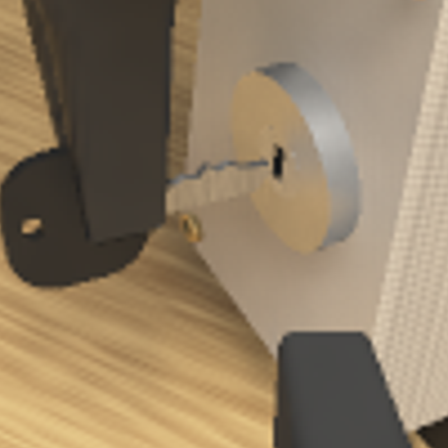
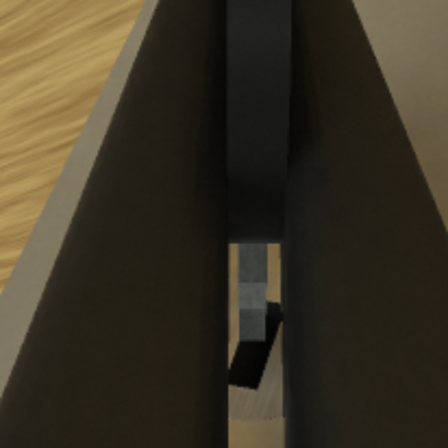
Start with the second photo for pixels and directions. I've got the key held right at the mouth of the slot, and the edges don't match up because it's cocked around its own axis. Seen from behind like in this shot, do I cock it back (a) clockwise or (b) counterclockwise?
a
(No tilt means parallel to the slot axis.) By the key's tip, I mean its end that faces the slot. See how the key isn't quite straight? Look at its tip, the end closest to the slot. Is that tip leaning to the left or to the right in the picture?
Left
